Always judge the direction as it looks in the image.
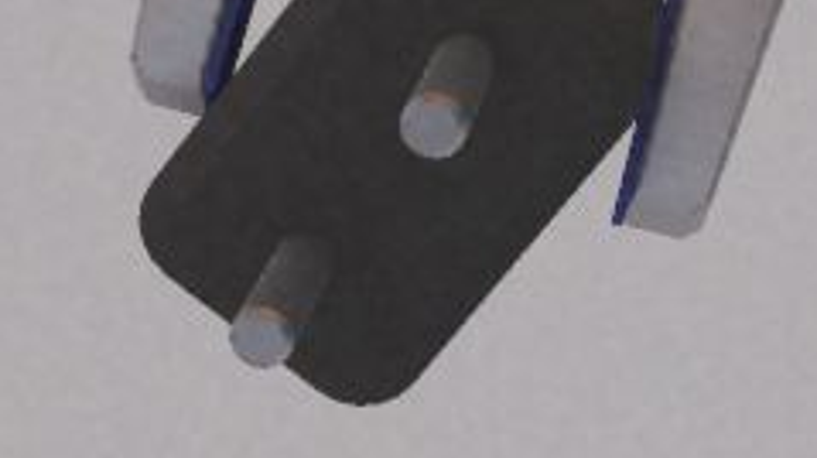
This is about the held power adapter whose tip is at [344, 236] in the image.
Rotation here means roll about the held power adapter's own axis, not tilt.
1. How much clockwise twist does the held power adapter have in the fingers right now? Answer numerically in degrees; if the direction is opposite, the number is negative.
25
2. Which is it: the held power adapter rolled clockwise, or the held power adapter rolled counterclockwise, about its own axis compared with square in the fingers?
clockwise
